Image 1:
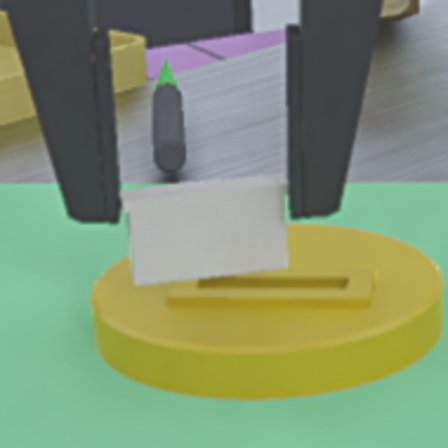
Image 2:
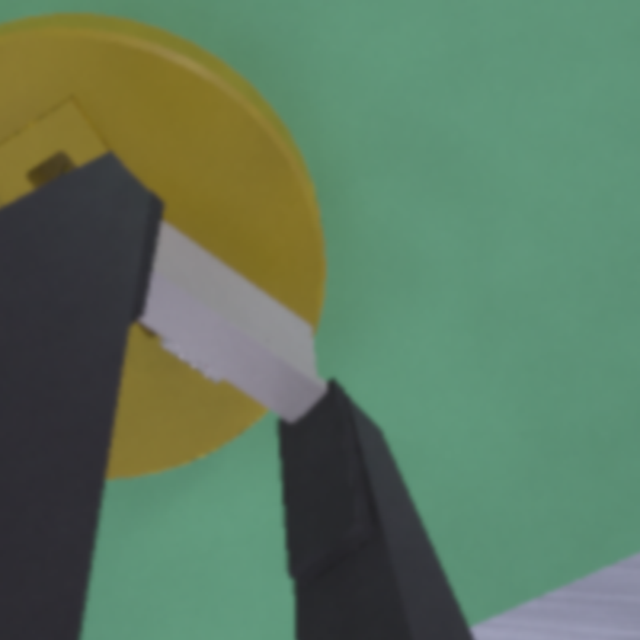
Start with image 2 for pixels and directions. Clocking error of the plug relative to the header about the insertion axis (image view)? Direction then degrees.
CCW 19.6 deg
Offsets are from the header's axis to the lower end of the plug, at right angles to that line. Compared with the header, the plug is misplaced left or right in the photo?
Right
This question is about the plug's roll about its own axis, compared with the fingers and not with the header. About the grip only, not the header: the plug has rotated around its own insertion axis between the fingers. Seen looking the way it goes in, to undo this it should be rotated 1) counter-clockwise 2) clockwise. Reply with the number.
2
